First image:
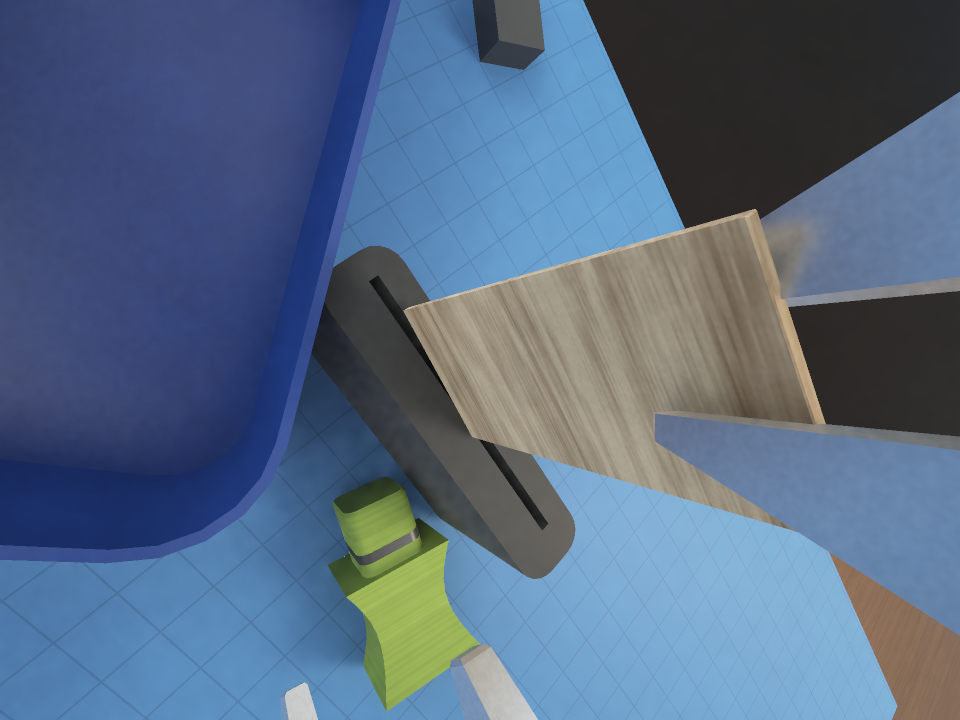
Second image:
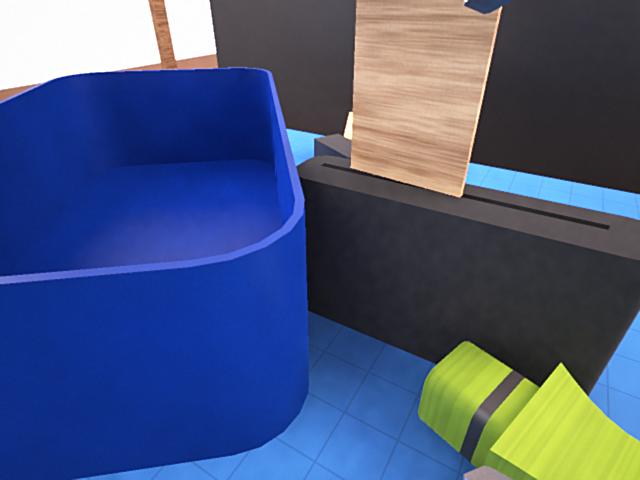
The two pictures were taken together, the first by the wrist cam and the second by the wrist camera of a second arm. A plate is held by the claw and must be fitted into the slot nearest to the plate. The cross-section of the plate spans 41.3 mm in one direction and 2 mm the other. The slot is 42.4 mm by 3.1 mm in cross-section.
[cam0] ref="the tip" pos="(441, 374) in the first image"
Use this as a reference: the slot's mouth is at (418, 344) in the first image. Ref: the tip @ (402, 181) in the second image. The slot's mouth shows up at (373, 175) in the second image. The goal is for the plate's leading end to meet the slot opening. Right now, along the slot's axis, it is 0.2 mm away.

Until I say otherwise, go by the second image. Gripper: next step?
Turn the plate 6 deg counterclockwise, as seen from its tail end. Move the plate 10.2 mm left and 3.4 mm farther from the camera. Then push it straight in.
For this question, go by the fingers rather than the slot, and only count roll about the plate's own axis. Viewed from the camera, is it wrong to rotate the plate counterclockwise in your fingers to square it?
Yes
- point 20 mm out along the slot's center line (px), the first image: (451, 341)
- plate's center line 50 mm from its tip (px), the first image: (551, 380)
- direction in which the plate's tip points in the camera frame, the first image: [-0.48, 0.00, 0.88]
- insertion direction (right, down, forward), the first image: [-0.49, 0.00, 0.87]
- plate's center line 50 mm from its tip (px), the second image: (421, 14)
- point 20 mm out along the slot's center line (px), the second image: (377, 119)
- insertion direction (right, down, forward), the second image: [0.00, 0.84, 0.54]
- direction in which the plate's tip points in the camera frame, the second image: [0.01, 0.84, 0.55]
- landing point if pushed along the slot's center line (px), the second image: (402, 181)
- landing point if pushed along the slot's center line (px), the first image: (441, 374)
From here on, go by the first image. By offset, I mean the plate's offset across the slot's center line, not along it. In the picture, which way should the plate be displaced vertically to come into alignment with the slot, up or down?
Up
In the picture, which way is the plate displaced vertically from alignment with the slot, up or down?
Down
